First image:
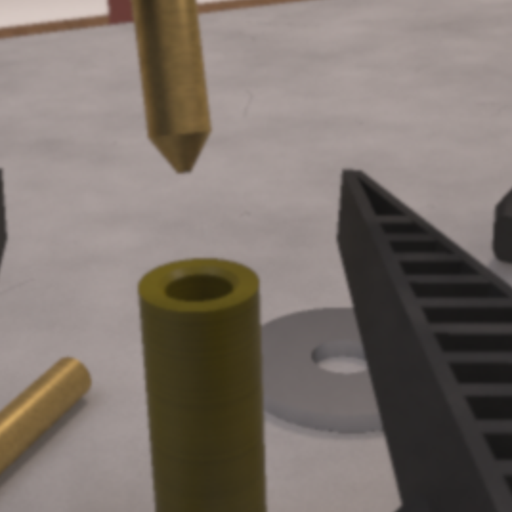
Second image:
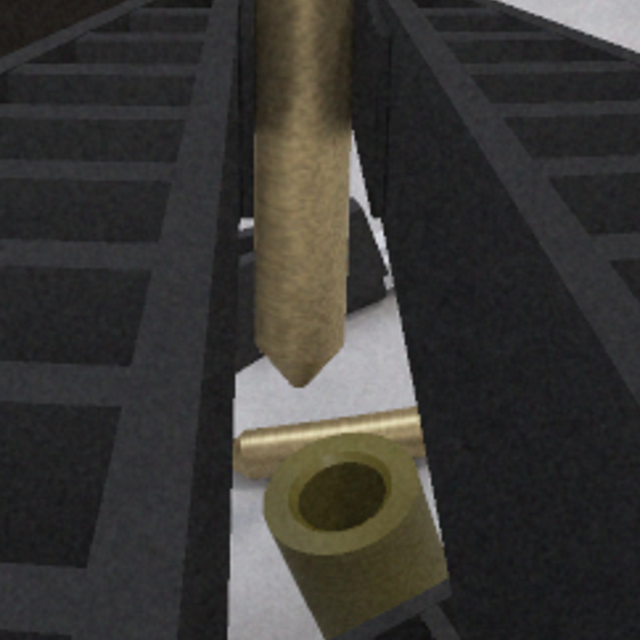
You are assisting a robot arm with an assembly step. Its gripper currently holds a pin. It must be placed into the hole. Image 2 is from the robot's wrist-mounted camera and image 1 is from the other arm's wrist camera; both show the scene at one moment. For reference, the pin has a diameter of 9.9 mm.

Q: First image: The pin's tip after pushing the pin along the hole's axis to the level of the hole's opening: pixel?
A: [190, 282]

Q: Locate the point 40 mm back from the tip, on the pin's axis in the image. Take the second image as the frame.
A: [304, 43]

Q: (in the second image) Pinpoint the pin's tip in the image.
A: [298, 382]

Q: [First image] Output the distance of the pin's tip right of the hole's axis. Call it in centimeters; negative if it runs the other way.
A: -0.12

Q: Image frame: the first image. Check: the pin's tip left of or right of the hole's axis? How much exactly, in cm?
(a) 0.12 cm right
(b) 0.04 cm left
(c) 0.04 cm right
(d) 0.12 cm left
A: d

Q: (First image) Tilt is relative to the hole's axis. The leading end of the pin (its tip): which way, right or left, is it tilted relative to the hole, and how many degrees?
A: Right, 4°

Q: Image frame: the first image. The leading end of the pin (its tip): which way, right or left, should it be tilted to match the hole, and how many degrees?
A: Left, 4°

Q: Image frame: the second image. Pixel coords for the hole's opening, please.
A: [339, 491]

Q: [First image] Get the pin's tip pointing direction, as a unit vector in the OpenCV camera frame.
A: [0.12, 0.99, 0.03]

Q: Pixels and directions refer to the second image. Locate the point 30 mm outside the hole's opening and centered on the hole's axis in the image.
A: [270, 317]

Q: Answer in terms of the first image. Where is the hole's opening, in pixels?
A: [198, 283]

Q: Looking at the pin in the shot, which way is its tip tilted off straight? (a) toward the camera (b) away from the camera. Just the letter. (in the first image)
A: a

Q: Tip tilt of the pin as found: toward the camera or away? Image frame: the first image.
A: As found, the tip is tilted 19° toward the camera.

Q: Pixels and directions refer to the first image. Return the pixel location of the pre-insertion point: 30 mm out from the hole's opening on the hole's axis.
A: [188, 101]

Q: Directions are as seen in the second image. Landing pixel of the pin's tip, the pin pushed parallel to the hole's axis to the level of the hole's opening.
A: [339, 483]

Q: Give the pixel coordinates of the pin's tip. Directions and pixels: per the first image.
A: [184, 173]

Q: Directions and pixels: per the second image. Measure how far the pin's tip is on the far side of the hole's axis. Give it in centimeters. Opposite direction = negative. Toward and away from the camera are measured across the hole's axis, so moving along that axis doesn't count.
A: 0.13
